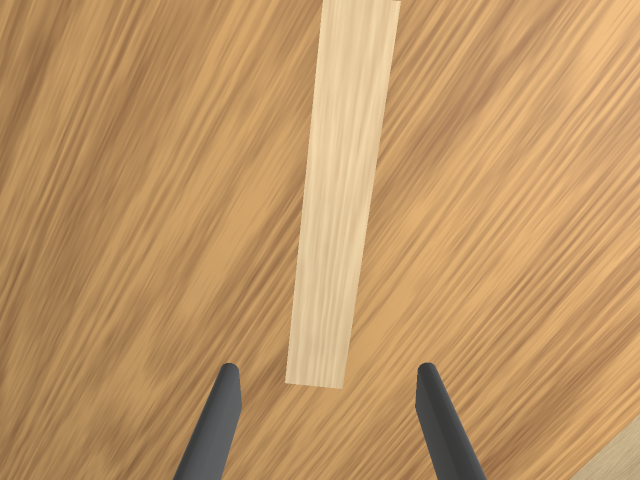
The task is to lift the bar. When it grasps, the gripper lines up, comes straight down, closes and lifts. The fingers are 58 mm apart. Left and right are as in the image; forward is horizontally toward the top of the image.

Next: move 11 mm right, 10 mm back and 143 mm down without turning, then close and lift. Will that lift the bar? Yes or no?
No

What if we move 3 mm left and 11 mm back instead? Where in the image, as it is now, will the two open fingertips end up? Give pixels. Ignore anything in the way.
[235, 414] and [405, 414]

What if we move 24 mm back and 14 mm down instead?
[252, 415] and [403, 415]

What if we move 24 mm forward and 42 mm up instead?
[193, 416] and [468, 416]

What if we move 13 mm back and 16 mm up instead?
[232, 459] and [424, 459]
